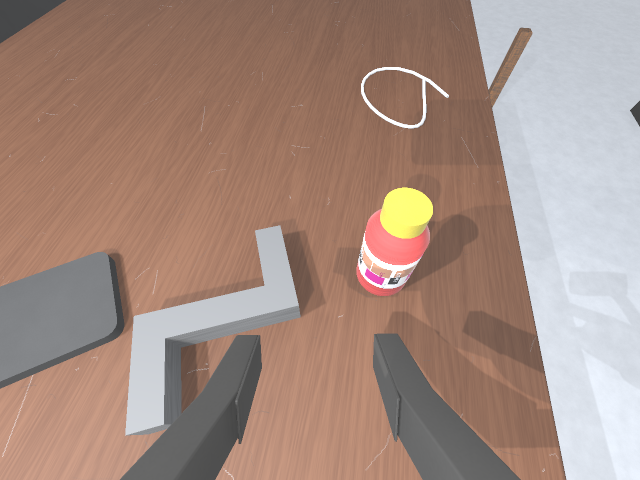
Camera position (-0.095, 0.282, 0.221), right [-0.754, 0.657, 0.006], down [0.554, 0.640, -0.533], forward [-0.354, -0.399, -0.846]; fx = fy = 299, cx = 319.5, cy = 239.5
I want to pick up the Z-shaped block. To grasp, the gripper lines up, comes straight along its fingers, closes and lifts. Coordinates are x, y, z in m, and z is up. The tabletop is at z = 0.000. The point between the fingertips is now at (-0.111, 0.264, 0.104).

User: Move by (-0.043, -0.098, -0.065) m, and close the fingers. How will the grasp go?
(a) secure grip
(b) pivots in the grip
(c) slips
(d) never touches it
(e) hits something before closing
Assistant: d

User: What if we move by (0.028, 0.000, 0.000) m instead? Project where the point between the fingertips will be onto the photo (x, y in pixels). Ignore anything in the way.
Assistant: (254, 408)

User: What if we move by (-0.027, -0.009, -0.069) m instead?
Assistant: (341, 333)

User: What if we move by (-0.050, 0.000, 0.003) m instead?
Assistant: (406, 268)

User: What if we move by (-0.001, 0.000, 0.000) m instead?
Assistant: (319, 349)
